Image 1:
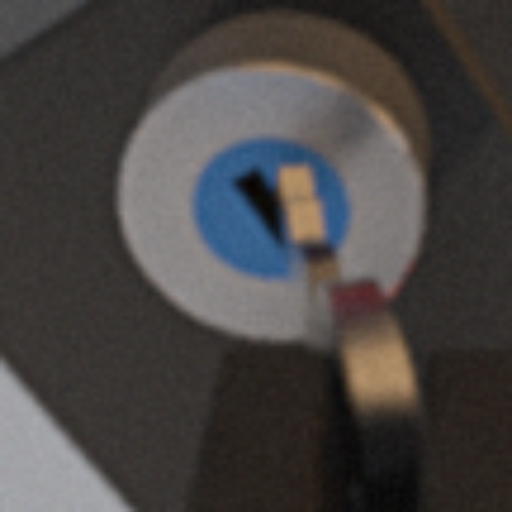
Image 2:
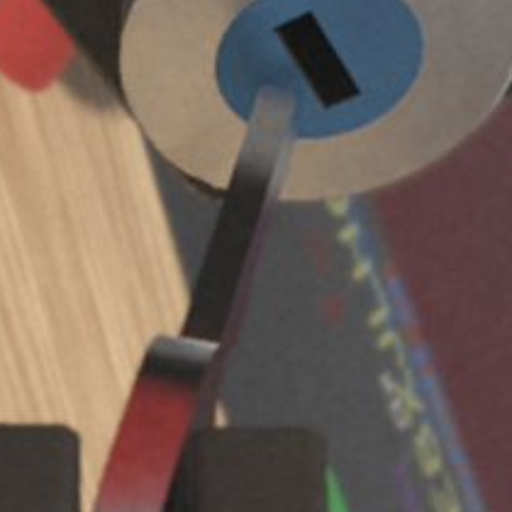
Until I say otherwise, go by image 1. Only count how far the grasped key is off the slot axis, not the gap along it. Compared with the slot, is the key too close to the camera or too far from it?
Too close
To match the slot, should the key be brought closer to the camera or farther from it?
Farther
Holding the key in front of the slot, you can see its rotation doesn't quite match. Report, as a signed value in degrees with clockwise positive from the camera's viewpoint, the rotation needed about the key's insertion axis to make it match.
-31 degrees
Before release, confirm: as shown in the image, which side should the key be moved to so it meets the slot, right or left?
Left
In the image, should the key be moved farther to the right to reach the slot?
No
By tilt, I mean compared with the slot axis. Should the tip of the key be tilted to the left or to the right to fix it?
The tip should be tilted to the right.
